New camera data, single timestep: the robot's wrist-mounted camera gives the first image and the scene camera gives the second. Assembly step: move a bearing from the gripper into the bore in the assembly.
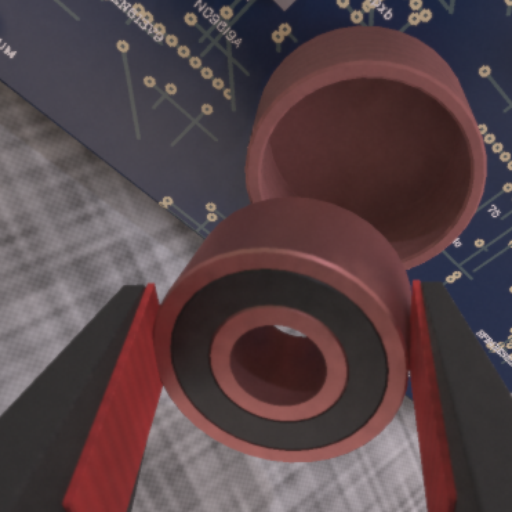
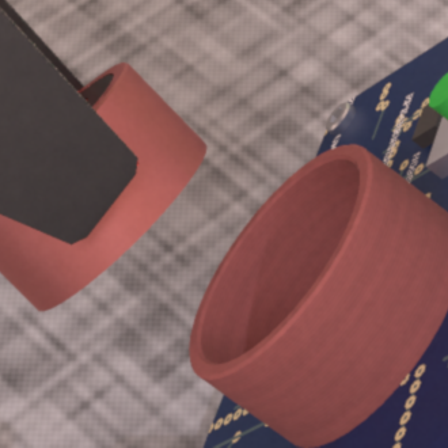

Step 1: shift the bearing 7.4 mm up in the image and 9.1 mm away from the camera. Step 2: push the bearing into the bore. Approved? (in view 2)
No. That move goes the wrong way. Swing the bearing's tail end 9.1° down in the image and 6.2° towards the camera, pivoting on its leading end. Move the bearing 7.4 mm up in the image and 9.1 mm towards the camera. Then slide it straight in.
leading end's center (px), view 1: (300, 301)
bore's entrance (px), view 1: (366, 182)
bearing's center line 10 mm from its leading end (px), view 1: (284, 348)
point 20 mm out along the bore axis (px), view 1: (372, 274)
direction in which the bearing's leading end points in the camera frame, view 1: [0.11, -0.47, 0.87]
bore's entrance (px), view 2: (276, 257)
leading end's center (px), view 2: (121, 225)
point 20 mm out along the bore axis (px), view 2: (139, 155)
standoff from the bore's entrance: 14.2 mm
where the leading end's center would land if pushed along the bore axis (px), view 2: (216, 294)
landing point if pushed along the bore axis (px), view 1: (305, 236)
